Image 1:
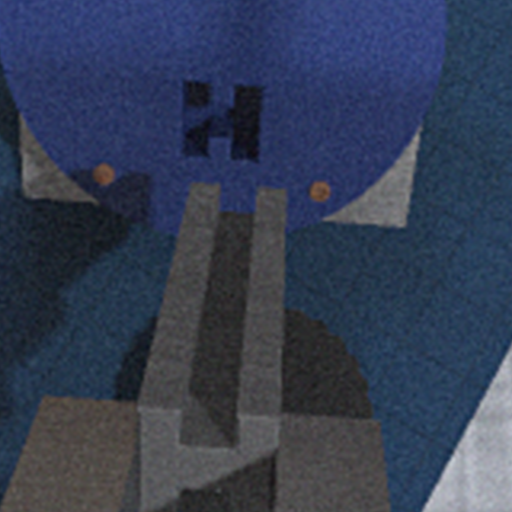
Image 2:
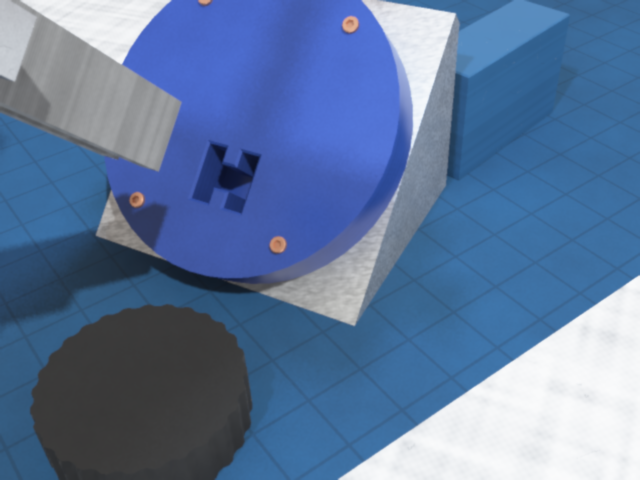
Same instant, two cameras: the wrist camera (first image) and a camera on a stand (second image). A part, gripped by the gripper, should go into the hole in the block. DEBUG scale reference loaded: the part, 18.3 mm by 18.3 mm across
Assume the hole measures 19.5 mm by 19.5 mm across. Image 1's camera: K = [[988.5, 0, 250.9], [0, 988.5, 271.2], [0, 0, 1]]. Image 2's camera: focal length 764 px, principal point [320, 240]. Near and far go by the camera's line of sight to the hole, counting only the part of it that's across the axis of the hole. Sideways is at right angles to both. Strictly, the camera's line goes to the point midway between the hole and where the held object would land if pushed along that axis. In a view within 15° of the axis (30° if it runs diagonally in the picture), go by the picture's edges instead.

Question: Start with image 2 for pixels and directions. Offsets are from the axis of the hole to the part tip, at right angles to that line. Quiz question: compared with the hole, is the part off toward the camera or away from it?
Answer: Toward it
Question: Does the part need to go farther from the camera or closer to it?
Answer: Farther from the camera, by 7.3 mm.
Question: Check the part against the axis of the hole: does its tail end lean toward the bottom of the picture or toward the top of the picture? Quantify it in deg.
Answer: 0°
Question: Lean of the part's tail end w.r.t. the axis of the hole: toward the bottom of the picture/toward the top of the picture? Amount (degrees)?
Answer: 0°
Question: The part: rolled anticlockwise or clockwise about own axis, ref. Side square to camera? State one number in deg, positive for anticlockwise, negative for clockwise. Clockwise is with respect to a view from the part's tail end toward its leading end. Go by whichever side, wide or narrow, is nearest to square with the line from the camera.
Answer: 10
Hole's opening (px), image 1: [219, 123]
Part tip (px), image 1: [236, 227]
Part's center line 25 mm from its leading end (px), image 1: [228, 289]
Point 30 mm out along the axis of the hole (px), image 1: [210, 168]
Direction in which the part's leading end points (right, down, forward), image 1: [0.04, -0.47, 0.88]
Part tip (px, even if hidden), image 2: [142, 129]
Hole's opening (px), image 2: [224, 177]
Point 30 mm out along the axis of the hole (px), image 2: [177, 153]
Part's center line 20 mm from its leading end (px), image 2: [93, 104]
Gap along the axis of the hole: 59.3 mm
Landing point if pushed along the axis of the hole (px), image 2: [243, 181]
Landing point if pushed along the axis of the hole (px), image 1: [249, 124]
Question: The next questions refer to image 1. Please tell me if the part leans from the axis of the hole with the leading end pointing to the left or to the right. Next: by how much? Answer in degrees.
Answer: 0°
